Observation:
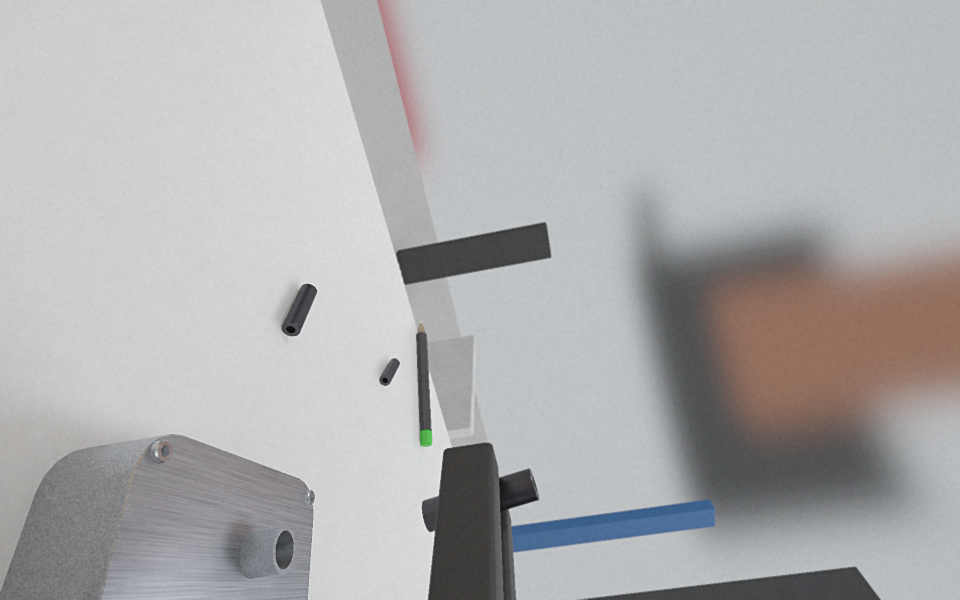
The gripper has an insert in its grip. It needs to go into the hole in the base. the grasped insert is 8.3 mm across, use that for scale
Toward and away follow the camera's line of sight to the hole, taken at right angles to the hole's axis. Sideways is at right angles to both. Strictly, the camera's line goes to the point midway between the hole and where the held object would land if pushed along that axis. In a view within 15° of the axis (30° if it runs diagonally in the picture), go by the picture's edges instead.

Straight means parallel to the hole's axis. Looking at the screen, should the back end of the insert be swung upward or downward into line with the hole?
downward

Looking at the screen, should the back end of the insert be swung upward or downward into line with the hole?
downward

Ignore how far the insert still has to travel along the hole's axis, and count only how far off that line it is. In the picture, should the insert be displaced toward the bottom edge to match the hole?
Yes
